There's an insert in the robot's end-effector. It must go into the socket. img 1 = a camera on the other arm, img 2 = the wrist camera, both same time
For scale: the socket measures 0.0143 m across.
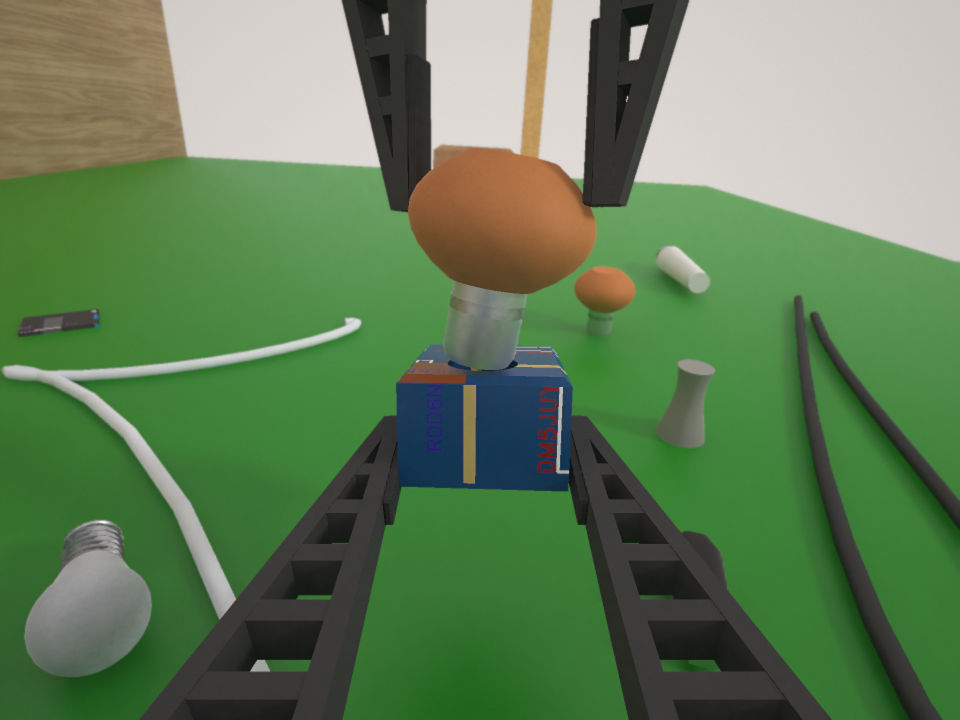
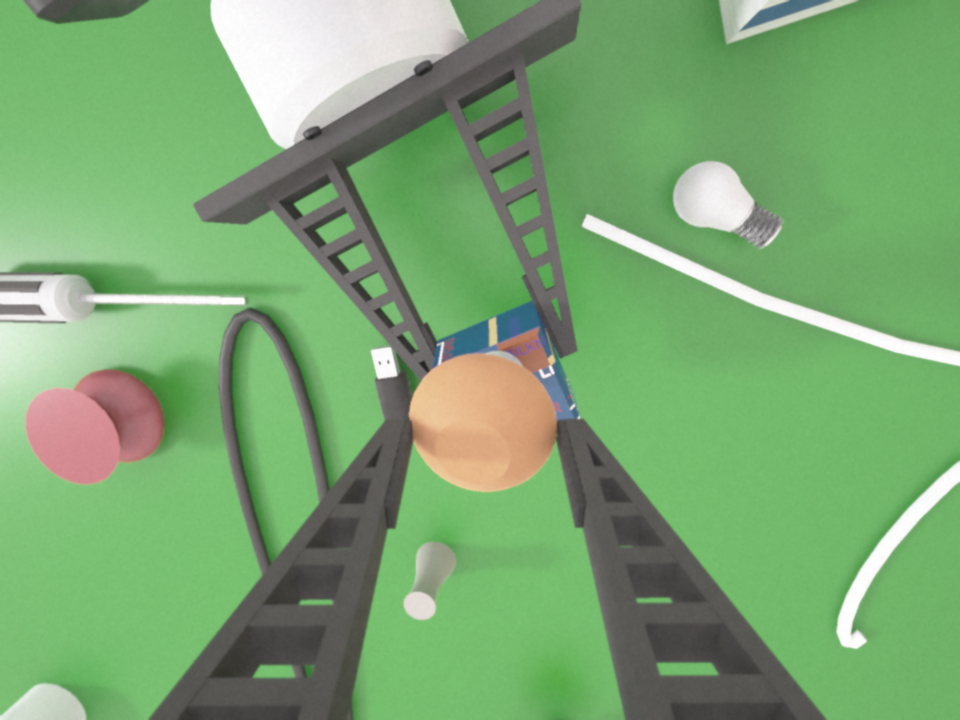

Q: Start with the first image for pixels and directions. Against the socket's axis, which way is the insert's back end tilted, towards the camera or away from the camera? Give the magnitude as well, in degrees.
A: 5° towards

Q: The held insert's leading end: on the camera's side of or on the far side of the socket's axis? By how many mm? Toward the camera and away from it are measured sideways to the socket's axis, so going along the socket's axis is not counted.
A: 5.6 mm to the camera's side

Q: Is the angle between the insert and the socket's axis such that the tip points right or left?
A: Left

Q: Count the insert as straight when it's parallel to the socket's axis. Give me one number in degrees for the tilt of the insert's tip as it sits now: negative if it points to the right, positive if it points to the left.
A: +10°
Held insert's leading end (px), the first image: (477, 359)
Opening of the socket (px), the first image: (482, 363)
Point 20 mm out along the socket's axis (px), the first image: (483, 262)
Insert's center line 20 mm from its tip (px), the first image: (496, 254)
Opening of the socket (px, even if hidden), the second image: (505, 385)
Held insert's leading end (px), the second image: (500, 371)
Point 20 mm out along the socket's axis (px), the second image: (508, 426)
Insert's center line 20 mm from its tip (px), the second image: (486, 410)
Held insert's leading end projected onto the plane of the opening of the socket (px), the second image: (500, 367)
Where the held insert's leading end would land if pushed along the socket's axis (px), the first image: (477, 369)

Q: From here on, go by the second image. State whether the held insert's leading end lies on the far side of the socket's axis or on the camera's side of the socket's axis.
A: Camera's side

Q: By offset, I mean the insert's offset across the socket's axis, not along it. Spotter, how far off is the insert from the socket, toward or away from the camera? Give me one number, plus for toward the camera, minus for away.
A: +5.6 mm
